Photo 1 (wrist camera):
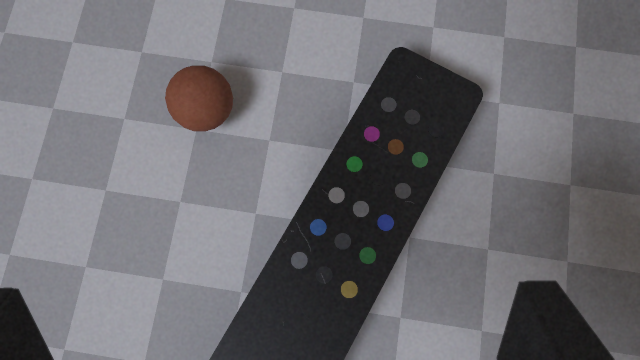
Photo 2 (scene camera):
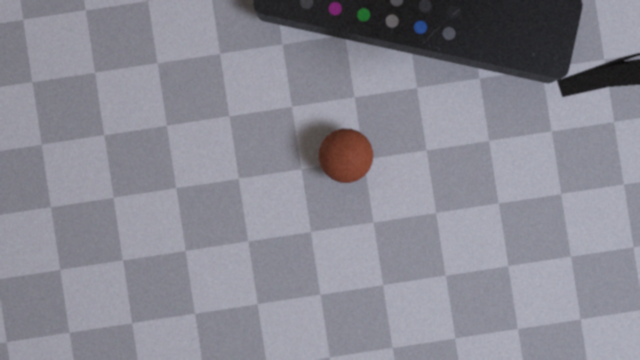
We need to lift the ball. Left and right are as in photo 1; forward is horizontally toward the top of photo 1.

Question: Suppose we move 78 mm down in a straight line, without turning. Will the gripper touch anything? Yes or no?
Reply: No
